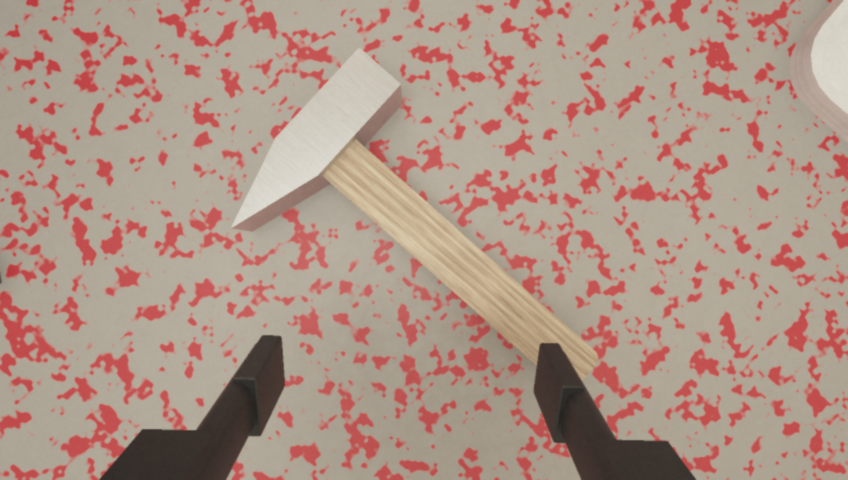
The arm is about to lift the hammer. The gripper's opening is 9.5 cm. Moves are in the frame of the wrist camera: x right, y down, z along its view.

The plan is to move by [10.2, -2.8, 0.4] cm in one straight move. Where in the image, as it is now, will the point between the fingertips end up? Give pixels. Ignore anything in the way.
[674, 288]

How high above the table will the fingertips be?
7.7 cm

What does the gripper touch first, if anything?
Nothing

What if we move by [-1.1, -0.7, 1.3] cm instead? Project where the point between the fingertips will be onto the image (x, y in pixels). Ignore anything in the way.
[384, 338]
